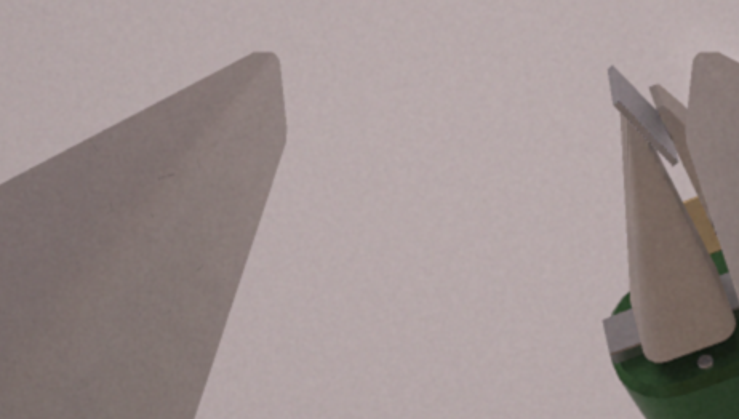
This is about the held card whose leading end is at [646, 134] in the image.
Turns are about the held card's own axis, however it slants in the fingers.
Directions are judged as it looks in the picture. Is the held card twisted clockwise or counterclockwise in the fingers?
counterclockwise
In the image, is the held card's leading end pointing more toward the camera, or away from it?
toward
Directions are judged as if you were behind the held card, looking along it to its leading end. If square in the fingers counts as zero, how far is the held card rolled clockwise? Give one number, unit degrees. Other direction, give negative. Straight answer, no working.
18
